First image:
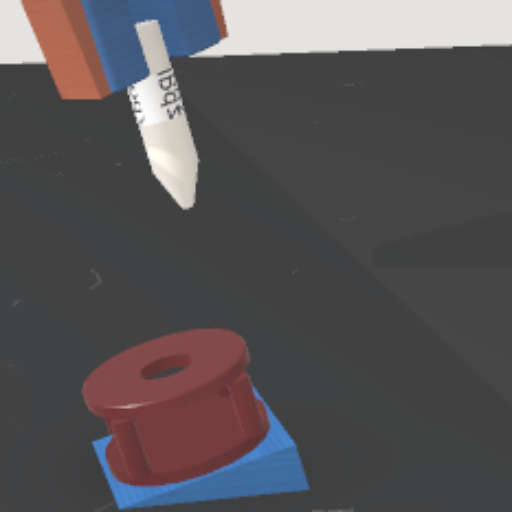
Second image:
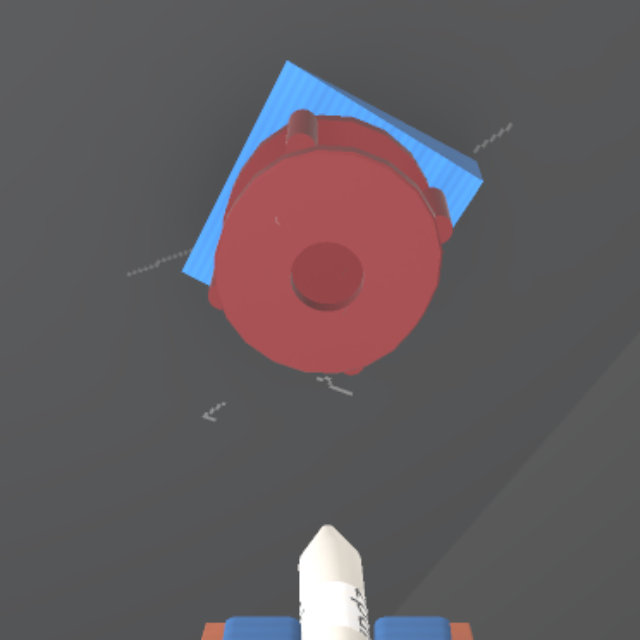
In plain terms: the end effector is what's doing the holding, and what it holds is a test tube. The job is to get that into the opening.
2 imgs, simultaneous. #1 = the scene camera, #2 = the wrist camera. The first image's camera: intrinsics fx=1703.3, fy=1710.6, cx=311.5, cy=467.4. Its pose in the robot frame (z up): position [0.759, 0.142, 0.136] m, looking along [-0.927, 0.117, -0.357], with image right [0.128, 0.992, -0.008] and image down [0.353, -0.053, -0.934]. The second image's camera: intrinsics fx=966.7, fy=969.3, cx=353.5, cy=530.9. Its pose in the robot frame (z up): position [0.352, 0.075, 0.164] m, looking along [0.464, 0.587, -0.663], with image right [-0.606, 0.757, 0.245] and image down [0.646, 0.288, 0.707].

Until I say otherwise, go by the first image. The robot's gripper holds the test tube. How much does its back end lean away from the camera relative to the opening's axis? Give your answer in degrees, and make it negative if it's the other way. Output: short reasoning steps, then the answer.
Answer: Tip at [188, 206]
20 mm back along its center line: [158, 108]
If it were straight, that would be at [157, 109]
The difference has a component of 1.3 px away from the camera
At about 1.04 px/mm, that's 1.3 / 1.04 = 1.2 mm
Its back end leans asin(1.2 / 20) = 3° that way, so its tip points toward the camera
So: 3
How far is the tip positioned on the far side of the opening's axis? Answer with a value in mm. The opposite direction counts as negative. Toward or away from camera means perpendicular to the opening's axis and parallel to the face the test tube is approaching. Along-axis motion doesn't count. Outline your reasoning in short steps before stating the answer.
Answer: The first image: tip at [188, 206], opening at [166, 366]
The second image: tip at [327, 531], opening at [327, 277]
Let g be the gap along the axis, d the offset away from the first image's camera, and s the offset to the right in the first image
s ≈ 14.5 mm
In the first image it looks 28.5 mm out along the axis: 0.94 g + 0.33 d - 0.01 s = 28.5
In the second image it looks 38.0 mm out along the axis: 0.41 g - 0.76 d + 0.51 s = 38.0
Solving: g = 37.5 mm, d = -20.0 mm
So: -20.0
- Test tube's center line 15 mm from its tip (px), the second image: [332, 593]
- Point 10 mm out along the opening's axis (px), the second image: [326, 303]
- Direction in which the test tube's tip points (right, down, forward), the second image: [-0.06, -0.59, 0.80]
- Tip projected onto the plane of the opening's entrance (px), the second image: [328, 404]
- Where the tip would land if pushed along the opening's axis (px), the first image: [241, 376]
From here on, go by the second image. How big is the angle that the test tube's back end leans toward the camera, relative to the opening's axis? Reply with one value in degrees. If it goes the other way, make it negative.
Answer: 2
